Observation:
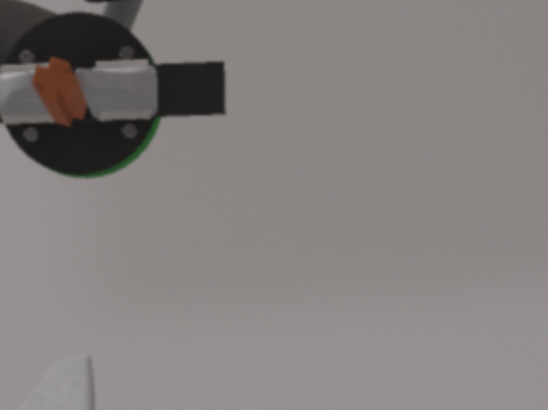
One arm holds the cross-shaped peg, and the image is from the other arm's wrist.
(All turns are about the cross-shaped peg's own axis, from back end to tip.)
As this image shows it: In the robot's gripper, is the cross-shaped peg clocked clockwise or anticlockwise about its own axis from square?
clockwise
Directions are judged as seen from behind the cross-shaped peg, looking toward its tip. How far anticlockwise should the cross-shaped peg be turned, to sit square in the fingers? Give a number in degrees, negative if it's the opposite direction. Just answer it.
-19
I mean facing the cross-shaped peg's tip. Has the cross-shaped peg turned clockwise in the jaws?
yes
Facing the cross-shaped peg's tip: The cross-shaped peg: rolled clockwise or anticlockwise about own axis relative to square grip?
clockwise
